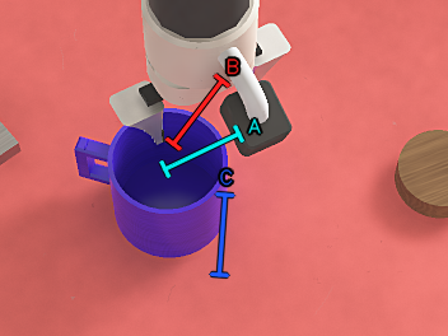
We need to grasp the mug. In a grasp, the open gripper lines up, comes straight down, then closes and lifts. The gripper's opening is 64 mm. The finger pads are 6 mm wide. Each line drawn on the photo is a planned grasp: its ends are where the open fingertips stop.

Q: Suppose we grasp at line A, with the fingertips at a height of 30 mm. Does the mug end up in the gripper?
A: Yes.
